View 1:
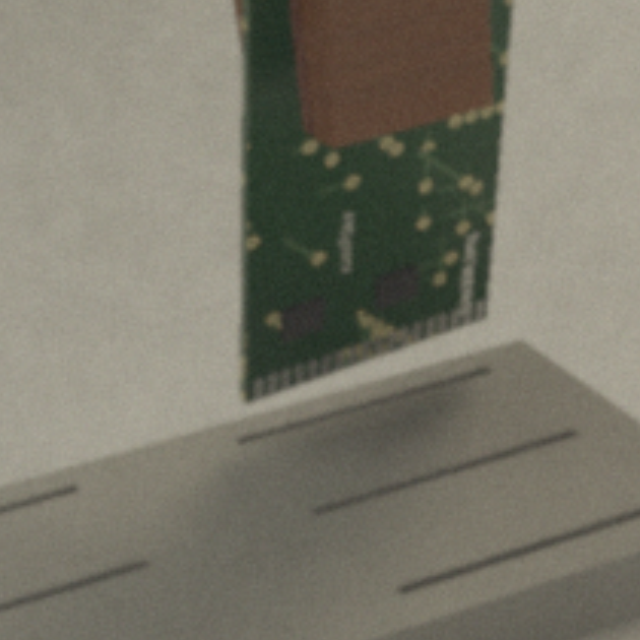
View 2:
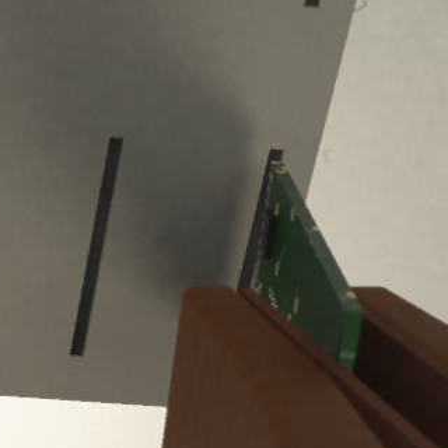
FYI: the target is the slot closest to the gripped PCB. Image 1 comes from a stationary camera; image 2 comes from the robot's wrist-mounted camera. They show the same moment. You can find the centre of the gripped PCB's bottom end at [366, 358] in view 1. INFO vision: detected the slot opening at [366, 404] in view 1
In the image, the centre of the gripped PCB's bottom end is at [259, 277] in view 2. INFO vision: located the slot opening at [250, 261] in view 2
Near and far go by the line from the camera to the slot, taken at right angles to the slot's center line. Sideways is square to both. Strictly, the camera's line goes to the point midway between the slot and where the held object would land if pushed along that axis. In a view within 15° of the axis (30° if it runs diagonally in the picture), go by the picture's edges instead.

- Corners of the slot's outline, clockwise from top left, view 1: [234, 438], [485, 366], [492, 371], [240, 443]
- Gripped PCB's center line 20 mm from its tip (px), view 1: [371, 245]
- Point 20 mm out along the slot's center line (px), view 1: [351, 269]
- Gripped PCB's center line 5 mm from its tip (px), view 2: [262, 288]
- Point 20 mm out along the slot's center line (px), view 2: [312, 311]
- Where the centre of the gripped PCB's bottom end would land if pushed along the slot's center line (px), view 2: [238, 260]
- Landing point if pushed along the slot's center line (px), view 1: [371, 409]

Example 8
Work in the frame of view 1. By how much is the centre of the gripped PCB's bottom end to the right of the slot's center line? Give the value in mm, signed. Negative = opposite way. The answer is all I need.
+0.7

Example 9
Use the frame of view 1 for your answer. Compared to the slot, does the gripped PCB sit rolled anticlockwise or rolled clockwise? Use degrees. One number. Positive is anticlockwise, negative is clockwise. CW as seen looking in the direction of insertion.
+4

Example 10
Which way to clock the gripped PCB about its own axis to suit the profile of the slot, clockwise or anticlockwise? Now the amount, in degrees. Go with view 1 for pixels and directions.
Clockwise, 4 degrees

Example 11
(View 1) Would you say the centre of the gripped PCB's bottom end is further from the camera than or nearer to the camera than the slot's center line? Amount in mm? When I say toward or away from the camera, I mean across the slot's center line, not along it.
Nearer, 2.0 mm

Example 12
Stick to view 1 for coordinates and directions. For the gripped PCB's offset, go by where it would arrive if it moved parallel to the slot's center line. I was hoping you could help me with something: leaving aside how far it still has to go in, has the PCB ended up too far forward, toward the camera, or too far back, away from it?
forward

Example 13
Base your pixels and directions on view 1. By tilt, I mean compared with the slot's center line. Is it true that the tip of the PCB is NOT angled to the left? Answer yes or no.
no

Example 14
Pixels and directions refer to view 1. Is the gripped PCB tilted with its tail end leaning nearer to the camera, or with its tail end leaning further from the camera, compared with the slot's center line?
Nearer

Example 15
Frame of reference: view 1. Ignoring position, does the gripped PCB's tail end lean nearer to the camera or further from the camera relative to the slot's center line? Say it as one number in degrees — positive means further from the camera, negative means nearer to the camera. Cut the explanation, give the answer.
-19
